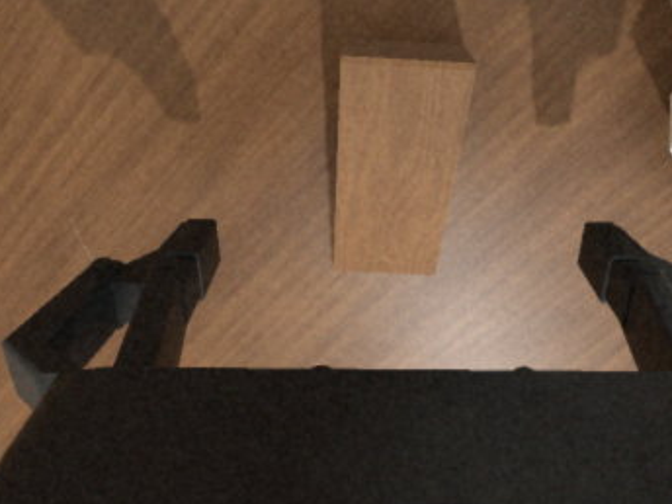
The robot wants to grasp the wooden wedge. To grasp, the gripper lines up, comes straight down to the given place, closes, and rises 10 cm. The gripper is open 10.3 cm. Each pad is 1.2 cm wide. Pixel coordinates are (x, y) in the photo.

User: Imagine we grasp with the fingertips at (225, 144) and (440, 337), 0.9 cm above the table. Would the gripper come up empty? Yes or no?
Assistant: Yes
